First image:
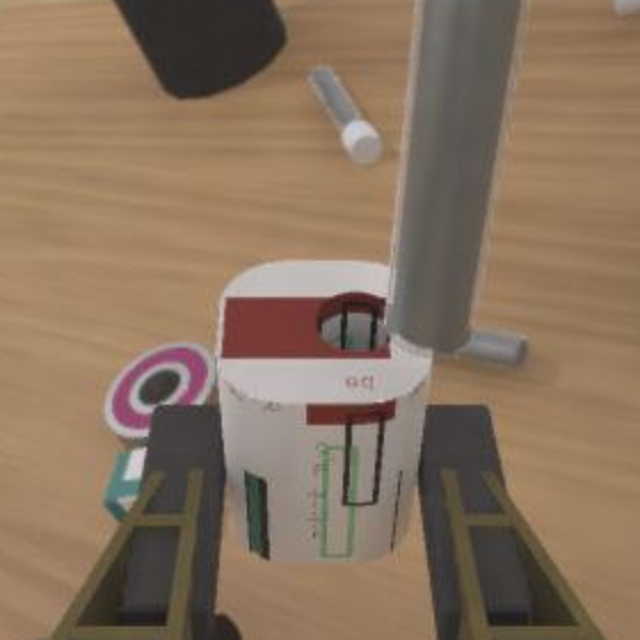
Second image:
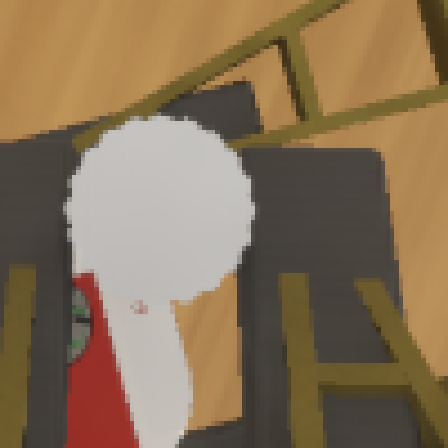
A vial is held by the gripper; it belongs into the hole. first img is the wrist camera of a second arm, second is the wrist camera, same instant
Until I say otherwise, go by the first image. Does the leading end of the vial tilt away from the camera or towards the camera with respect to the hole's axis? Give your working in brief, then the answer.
If it were straight, the vial would be seen about 44° from end-on
It's seen about 51° from end-on
Its rear end leans 51 - 44 = 7° away from the camera, so its leading end points towards the camera
Answer: towards
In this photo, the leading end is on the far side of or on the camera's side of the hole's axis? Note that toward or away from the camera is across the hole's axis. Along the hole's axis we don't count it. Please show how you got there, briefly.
Leading end at (428, 332), hole at (356, 320)
Gap along the axis ≈ 9.1 mm
Pushed straight in, it lands at (420, 390)
Its miss has a component of 63.5 px towards the camera
Scale that way ≈ 6.6 px/mm
Offset = 63.5 / 6.6 = 9.6 mm
Answer: camera's side
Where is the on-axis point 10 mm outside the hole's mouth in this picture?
(360, 256)
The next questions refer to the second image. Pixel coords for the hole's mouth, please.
(43, 323)
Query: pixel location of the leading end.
(145, 226)
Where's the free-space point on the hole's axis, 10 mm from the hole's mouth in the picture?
(53, 326)
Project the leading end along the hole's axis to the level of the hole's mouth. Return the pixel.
(132, 227)
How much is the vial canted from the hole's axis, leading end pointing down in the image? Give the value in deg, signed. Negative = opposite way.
0
